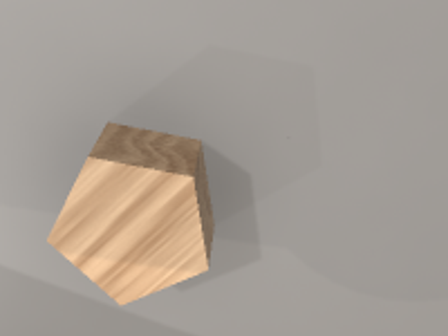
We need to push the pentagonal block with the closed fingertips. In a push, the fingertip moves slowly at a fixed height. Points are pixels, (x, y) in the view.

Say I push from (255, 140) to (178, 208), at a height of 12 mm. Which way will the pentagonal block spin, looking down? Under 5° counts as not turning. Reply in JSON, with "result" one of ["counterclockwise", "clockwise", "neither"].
{"result": "clockwise"}
